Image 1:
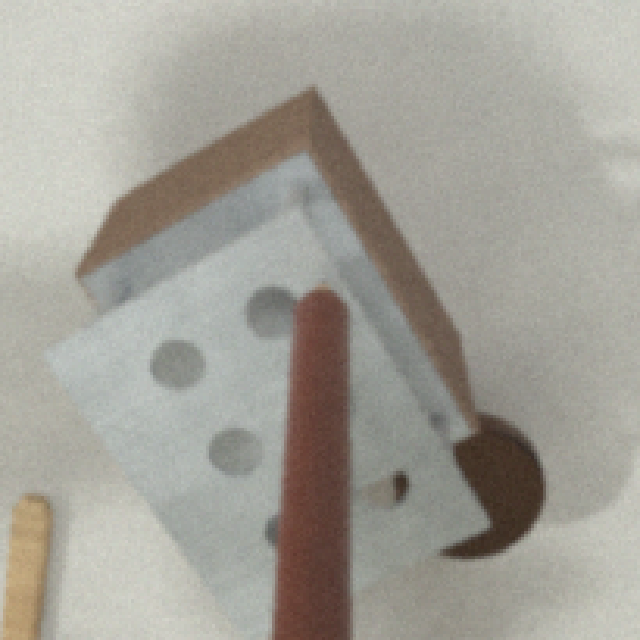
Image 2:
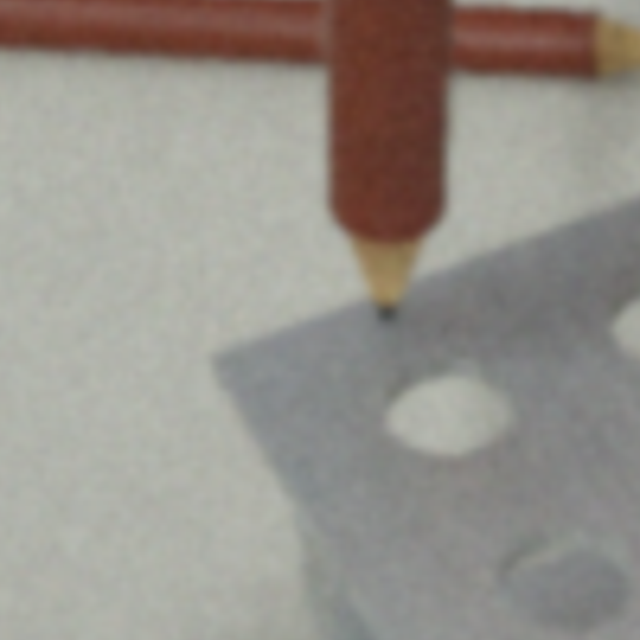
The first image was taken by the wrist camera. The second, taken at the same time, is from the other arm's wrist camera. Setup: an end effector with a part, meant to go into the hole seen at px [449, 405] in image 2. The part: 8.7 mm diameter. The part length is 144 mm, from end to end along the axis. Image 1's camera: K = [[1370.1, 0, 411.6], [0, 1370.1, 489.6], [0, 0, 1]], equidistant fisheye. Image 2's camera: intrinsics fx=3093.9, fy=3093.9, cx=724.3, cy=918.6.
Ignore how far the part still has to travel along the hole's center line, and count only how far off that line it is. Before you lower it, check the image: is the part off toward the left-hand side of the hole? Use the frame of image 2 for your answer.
Yes
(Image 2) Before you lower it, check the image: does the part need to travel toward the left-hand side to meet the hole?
No
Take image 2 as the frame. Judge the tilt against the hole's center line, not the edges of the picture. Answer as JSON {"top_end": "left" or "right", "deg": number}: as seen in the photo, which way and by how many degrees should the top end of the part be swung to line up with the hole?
{"top_end": "left", "deg": 5}
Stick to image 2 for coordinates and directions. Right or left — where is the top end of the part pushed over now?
It is pushed over to the right.
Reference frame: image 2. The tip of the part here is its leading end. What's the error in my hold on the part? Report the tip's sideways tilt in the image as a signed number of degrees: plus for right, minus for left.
-5°
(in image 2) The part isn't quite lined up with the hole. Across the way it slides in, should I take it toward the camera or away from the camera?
toward
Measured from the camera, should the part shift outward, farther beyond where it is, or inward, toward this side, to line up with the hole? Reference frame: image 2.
Inward
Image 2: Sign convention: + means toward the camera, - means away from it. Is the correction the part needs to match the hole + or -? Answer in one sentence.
The correction is +.
